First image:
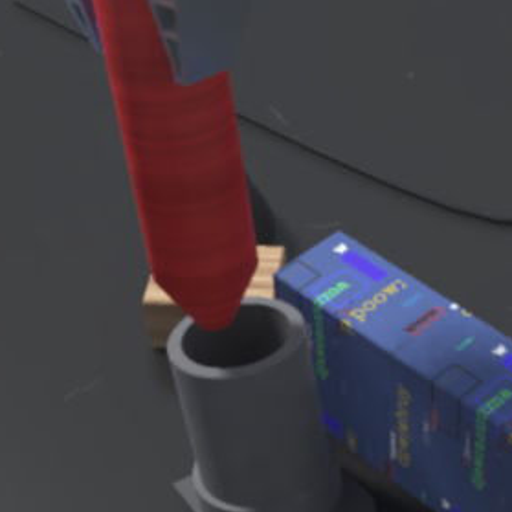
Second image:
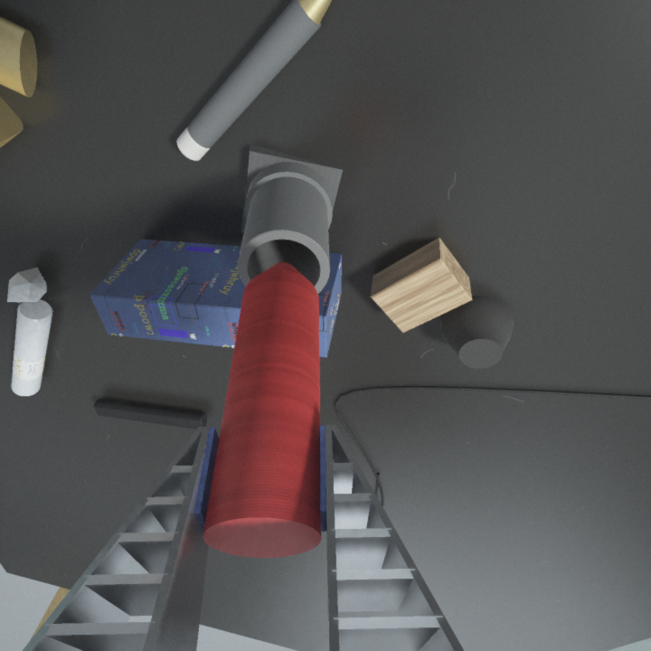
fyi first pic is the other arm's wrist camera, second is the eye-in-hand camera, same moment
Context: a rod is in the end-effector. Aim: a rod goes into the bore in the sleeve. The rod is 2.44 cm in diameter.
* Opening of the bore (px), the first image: (236, 334)
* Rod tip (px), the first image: (215, 321)
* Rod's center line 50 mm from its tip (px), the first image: (178, 123)
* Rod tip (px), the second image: (283, 271)
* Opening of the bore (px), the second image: (283, 270)
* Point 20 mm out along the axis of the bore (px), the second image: (280, 307)
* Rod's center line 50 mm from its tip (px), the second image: (274, 390)
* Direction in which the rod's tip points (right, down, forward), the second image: [-0.02, -0.72, 0.69]
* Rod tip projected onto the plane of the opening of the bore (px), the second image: (284, 260)
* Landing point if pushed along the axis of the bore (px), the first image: (220, 342)

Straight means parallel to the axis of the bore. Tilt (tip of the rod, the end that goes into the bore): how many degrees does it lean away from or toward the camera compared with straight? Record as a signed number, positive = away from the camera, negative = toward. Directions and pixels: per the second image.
-3°

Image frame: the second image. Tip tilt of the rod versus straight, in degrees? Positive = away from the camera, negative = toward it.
-3°

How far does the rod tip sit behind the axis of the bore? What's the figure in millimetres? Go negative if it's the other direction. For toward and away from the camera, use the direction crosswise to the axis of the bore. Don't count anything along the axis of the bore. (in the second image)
-4.4

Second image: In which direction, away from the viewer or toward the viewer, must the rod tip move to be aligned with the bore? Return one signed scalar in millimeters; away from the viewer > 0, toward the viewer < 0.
4.4

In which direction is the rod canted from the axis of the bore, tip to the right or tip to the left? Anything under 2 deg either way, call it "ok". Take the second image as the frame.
ok

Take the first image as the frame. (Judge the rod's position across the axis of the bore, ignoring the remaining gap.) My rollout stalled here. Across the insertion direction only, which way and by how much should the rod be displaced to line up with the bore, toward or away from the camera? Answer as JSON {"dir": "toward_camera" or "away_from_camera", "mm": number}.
{"dir": "away_from_camera", "mm": 1.9}

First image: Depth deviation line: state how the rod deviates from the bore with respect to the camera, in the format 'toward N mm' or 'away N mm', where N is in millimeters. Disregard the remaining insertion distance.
toward 1.9 mm
